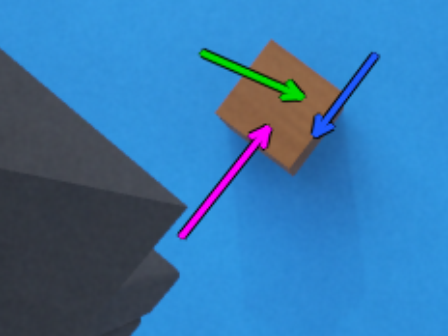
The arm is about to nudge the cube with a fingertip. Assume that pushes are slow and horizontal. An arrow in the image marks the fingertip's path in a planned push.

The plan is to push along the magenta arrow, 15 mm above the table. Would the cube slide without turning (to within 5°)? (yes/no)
yes
